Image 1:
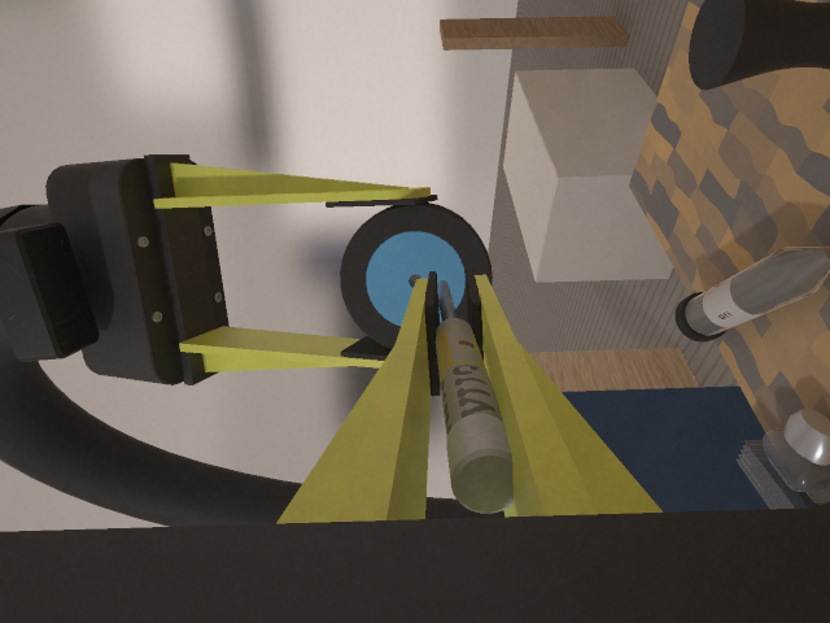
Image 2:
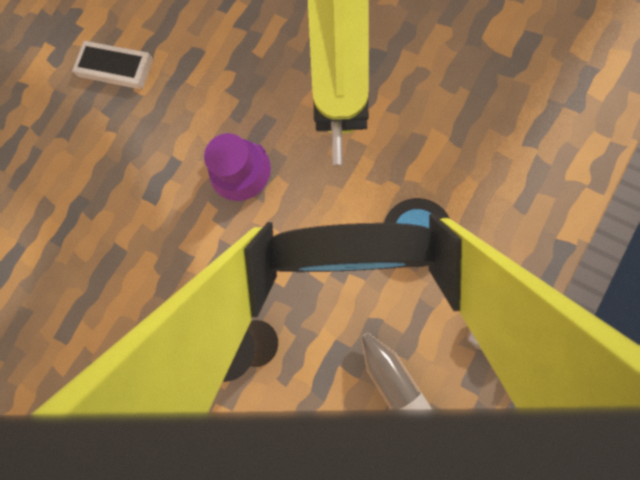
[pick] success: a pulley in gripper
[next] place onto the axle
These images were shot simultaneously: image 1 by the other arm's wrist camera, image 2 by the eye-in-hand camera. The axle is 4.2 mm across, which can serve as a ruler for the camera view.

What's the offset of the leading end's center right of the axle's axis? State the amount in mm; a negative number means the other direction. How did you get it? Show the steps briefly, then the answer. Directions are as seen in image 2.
Leading end at (350, 235), axle at (337, 166)
Gap along the axis ≈ 29.7 mm
Pushed straight on, it lands at (347, 157)
Its miss has a component of 10.6 px right
Scale that way ≈ 2.61 px/mm
Offset = 10.6 / 2.61 = 4.1 mm
Answer: 4.1

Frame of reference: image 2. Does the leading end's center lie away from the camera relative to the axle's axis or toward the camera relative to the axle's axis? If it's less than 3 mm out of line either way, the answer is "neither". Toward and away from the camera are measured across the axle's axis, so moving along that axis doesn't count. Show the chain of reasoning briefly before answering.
Image 2: leading end at (350, 235), axle at (337, 166)
Image 1: leading end at (415, 281), axle at (442, 286)
Let g be the gap along the axis, d the offset away from image 2's camera, and s the offset to the right in image 2
s ≈ 4.1 mm
In image 2 it looks 25.0 mm out along the axis: 0.94 g + 0.34 d = 25.0
In image 1 it looks -9.3 mm across the axis (right is positive): 0.99 d - 0.16 s = -9.3
Solving: g = 29.8 mm, d = -8.7 mm
Answer: toward

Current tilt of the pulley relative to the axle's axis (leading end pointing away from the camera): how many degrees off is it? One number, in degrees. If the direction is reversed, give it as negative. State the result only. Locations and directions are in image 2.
-3

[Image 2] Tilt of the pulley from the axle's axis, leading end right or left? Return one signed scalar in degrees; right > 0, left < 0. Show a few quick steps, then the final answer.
Leading end at (350, 235)
10 mm back along its center line: (351, 263)
If it were straight, that would be at (350, 263)
The difference has a component of 0.6 px right
At about 2.8 px/mm, that's 0.6 / 2.8 = 0.2 mm
Its tail end leans asin(0.2 / 10) = 1° that way, so its leading end points left
Answer: -1
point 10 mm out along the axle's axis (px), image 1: (440, 280)
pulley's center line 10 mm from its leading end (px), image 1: (416, 276)
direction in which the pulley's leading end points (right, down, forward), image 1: [-0.04, 0.25, -0.97]
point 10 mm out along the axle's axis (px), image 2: (338, 190)
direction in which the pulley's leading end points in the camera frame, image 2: [-0.04, -0.99, 0.12]
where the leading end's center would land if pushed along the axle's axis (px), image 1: (416, 300)

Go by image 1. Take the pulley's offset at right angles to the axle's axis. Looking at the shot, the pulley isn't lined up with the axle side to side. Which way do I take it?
Right

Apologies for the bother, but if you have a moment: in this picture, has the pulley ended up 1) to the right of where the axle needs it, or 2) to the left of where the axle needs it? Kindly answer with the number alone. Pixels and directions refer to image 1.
2

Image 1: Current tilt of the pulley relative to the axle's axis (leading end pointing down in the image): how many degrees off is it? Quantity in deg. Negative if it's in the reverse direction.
-1
